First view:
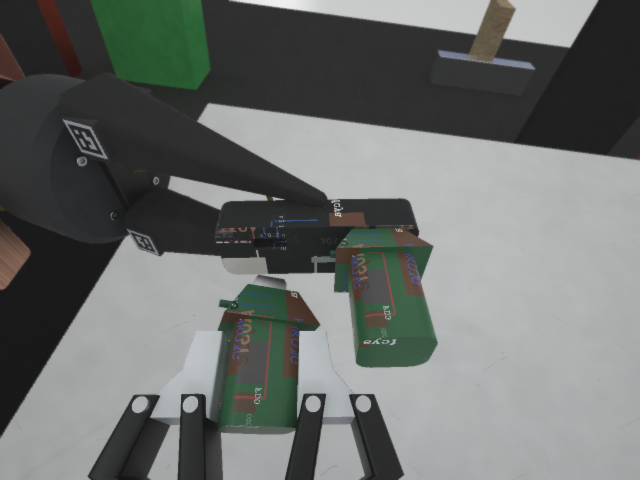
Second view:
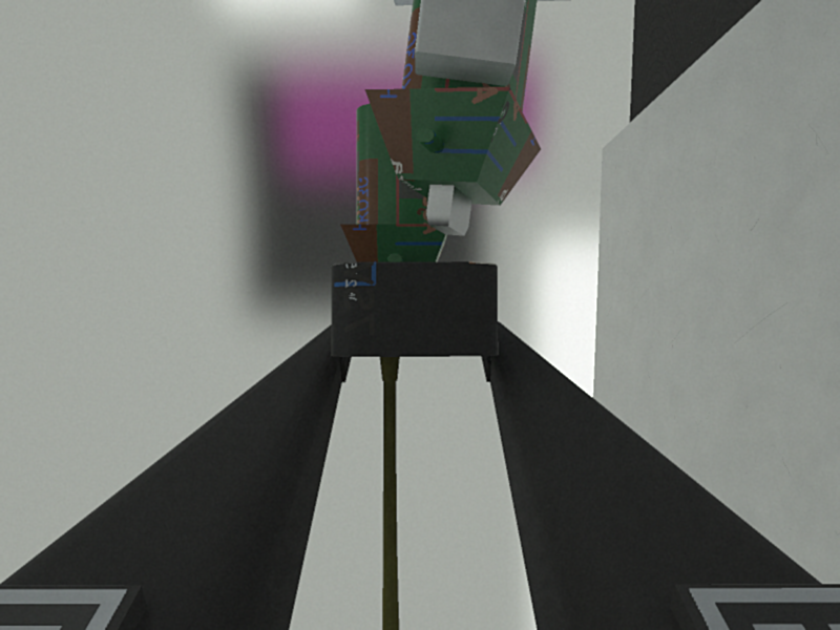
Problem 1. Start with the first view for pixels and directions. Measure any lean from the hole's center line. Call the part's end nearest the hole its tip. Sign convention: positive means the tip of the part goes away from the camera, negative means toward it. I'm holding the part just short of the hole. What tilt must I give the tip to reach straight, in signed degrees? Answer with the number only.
8
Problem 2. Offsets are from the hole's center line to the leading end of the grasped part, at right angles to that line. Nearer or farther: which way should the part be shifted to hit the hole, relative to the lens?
Nearer
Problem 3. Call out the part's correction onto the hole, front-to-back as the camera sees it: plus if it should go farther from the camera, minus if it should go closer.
-12 mm
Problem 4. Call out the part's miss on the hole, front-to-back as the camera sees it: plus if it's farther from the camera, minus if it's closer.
+12 mm
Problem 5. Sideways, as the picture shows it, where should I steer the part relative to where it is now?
Further left
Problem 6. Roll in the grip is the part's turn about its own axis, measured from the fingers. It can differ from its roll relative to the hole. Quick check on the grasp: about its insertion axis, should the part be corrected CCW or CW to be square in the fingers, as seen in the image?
CCW
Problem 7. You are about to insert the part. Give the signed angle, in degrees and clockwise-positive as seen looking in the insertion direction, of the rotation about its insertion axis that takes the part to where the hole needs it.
-20°
